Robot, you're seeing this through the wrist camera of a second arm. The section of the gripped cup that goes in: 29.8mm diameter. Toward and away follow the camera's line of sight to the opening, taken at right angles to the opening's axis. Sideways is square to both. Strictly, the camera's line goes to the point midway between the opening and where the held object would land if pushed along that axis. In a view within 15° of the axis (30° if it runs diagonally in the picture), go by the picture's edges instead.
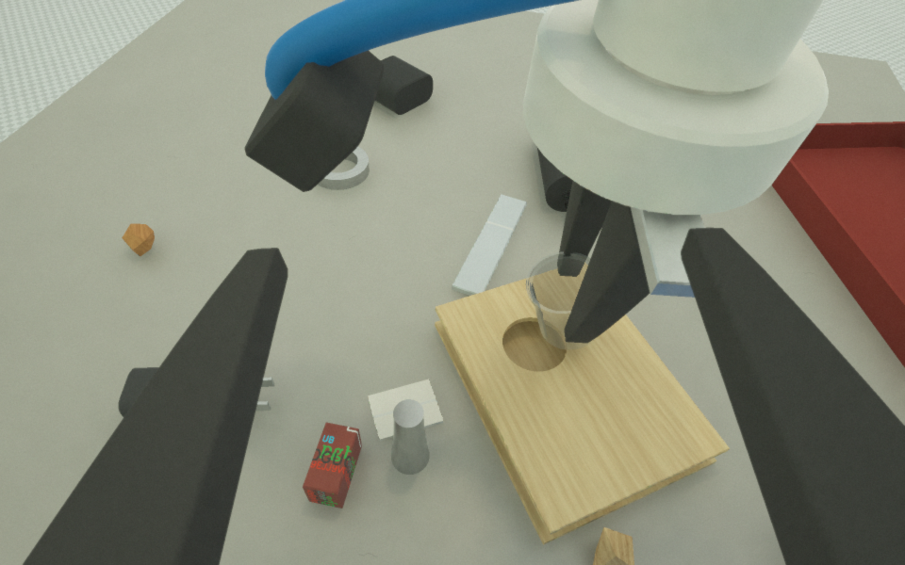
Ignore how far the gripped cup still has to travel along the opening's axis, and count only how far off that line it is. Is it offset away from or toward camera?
Away
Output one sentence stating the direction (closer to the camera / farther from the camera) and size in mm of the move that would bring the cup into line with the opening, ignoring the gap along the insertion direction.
Move it 10.4 mm closer to the camera.
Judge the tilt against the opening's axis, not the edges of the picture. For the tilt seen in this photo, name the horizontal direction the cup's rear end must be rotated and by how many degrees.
Right, 14.2°
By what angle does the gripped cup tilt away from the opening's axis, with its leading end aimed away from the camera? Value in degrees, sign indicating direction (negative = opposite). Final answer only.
8.8
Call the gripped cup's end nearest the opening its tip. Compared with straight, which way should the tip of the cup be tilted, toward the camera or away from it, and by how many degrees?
Toward the camera, 8.8°
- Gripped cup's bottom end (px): (569,323)
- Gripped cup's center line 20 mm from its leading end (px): (566,301)
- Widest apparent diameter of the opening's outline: 65 px
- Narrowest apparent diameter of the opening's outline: 52 px
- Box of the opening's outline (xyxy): [502, 317, 566, 371]
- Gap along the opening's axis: 11.2 mm
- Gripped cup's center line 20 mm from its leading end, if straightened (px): (578,298)
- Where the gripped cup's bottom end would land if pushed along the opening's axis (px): (565,336)
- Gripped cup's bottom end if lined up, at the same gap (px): (538,330)
